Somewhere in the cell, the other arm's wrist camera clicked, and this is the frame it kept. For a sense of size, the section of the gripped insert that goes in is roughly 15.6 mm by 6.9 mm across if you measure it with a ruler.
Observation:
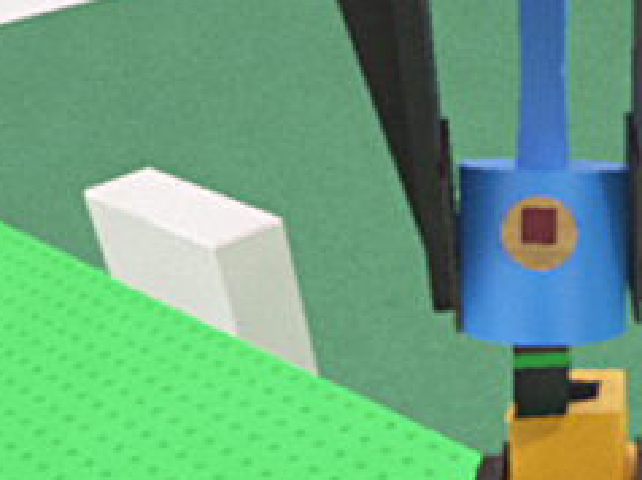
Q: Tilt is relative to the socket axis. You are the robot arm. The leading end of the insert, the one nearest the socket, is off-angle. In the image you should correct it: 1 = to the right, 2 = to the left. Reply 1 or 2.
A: 1

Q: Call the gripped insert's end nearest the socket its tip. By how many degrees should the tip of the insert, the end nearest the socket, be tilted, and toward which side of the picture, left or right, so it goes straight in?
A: 3° to the right

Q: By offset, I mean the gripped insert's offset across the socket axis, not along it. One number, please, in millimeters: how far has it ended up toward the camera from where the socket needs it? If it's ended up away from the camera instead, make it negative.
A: +9.3 mm

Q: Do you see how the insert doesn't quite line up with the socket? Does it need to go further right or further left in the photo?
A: It needs to go further right.

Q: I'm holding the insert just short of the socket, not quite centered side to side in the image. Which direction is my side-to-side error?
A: Leftward.

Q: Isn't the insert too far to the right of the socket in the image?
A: No
